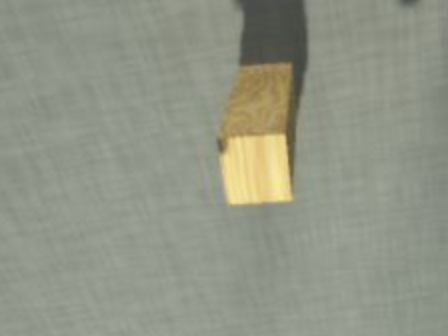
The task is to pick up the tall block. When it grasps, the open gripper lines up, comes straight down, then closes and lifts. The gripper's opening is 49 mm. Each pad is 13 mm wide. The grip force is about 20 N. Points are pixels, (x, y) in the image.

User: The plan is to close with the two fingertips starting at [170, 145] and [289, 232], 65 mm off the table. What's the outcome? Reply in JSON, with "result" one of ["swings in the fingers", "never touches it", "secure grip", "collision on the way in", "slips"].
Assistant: {"result": "slips"}
